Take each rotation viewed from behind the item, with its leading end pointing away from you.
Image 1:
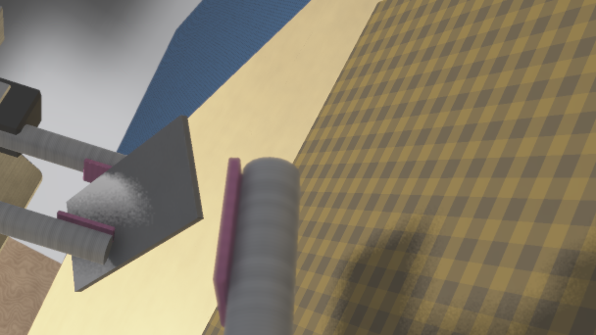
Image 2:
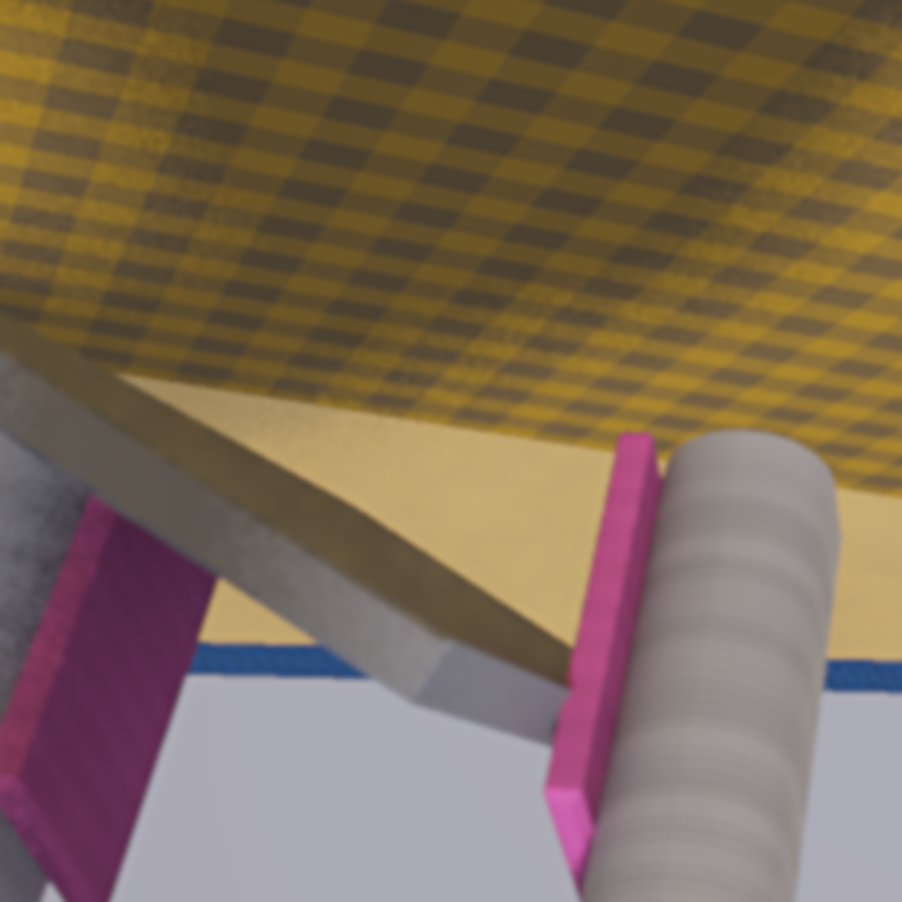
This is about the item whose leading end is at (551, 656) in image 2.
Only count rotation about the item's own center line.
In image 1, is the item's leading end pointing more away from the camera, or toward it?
toward

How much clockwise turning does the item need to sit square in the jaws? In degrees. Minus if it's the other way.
-30.6

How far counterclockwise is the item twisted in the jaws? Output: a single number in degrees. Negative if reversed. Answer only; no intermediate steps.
-30.6
